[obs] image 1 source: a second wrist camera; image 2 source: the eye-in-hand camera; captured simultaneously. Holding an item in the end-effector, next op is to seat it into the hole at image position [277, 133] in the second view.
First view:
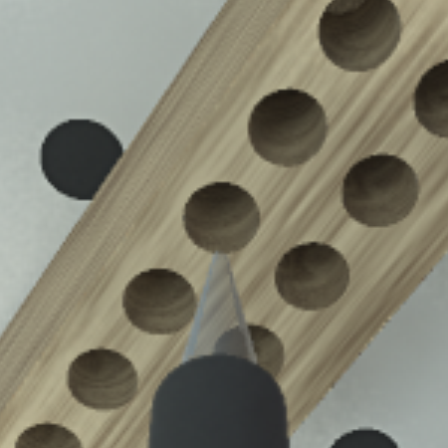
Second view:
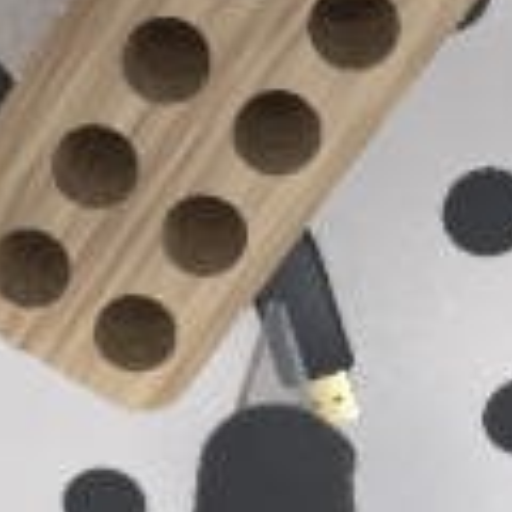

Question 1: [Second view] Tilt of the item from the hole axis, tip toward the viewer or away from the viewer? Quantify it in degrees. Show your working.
If it were straight, the item would be seen about 22° from end-on
It's seen about 22° from end-on
Its back end leans 22 - 22 = 0°
Answer: 0 degrees
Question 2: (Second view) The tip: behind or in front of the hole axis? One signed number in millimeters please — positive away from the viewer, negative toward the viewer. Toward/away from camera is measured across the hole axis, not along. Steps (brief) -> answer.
The second view: tip at [276, 309], hole at [277, 133]
The first view: tip at [220, 258], hole at [221, 218]
Let g be the gap along the axis, d the offset away from the second view's camera, and s the offset to the right in the second view
s ≈ 0.1 mm
In the second view it looks 23.0 mm out along the axis: 0.26 g + 0.97 d = 23.0
In the first view it looks 5.9 mm out along the axis: 0.38 g - 0.92 d = 5.9
Solving: g = 44.2 mm, d = 11.9 mm
Answer: 11.9
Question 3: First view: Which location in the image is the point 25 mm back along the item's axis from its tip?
[219, 337]
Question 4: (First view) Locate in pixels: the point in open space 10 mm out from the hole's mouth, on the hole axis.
[221, 240]
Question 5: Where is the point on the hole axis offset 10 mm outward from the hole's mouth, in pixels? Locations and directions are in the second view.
[276, 150]
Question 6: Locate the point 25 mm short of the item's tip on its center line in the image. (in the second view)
[275, 392]
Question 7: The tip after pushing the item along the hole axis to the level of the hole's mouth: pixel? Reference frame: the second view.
[277, 204]
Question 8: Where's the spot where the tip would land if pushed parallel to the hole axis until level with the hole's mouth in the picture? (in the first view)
[221, 157]
